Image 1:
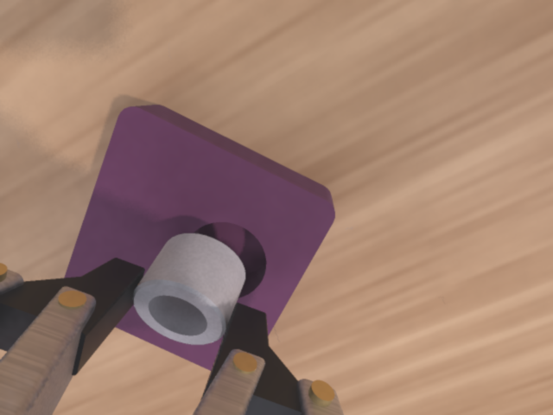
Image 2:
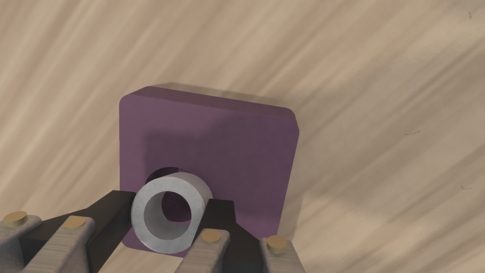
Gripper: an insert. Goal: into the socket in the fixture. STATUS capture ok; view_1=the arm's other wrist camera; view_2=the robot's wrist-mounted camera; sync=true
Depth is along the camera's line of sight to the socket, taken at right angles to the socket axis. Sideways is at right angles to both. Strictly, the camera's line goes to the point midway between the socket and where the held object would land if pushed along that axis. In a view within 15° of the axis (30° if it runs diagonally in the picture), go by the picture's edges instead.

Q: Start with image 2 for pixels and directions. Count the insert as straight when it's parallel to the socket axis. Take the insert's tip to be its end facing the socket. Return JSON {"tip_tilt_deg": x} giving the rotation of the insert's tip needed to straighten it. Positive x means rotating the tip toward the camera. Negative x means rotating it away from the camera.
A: {"tip_tilt_deg": 20.3}

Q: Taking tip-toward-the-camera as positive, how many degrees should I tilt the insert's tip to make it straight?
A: 20.3 degrees

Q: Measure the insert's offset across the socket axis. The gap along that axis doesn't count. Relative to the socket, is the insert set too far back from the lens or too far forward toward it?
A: Too far forward toward the lens, 2 mm.

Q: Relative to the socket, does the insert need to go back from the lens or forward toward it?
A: Back from the lens, 2 mm.

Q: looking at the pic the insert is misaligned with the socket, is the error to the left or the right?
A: to the right

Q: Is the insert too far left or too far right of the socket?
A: right
